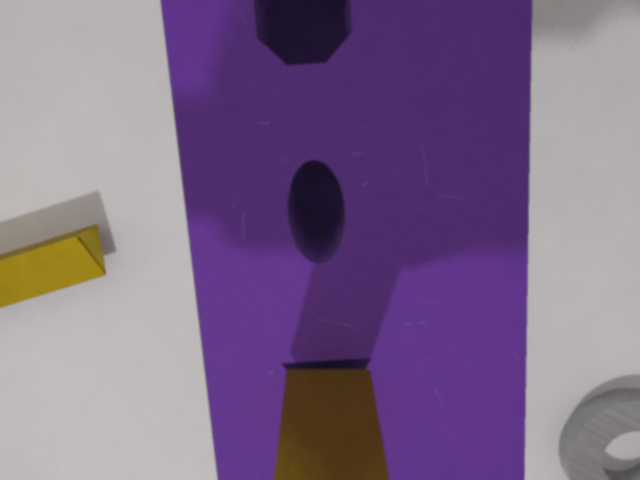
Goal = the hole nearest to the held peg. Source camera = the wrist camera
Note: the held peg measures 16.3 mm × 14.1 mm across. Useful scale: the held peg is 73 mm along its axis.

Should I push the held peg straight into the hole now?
Not yet. Turn the held peg 4° counterclockwise, as seen from its back end. Then guide it straight in.
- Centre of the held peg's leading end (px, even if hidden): (328, 390)
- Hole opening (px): (328, 384)
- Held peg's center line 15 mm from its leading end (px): (329, 431)
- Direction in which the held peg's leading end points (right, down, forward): [0.00, -0.24, 0.97]
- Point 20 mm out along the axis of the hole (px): (329, 439)
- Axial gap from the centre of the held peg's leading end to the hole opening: 3 mm
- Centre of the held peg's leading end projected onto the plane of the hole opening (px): (328, 384)
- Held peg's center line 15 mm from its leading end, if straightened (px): (329, 431)
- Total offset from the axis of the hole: 0 mm
